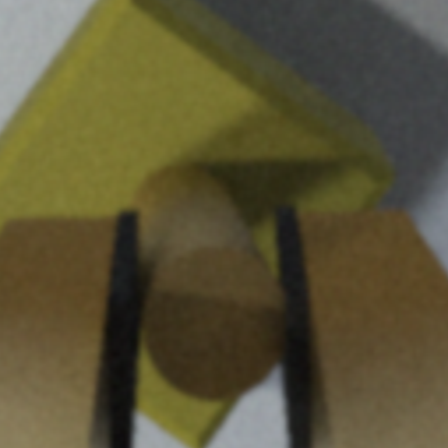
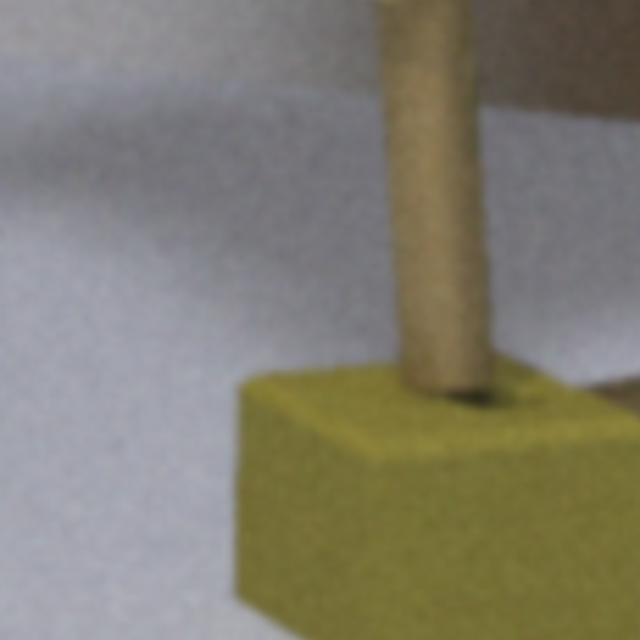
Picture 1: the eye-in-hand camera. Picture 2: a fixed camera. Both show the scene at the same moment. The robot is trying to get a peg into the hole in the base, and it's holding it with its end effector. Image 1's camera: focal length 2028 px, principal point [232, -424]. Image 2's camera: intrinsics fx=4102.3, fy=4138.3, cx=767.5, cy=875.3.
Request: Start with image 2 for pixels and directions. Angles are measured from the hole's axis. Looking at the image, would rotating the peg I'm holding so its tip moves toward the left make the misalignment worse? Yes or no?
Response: No
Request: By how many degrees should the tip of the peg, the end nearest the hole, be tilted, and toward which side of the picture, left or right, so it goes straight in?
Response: 5° to the left
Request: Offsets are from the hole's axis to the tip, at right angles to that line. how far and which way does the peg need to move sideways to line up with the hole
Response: 4.4 mm right
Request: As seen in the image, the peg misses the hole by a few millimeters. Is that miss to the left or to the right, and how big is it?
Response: To the left, 4.4 mm
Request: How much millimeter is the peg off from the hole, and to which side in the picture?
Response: 4.4 mm to the left
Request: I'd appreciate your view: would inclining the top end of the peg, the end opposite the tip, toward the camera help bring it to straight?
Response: Yes
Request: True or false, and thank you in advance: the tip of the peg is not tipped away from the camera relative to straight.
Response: True
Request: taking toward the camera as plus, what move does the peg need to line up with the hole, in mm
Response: +1.8 mm
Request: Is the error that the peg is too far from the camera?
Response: Yes
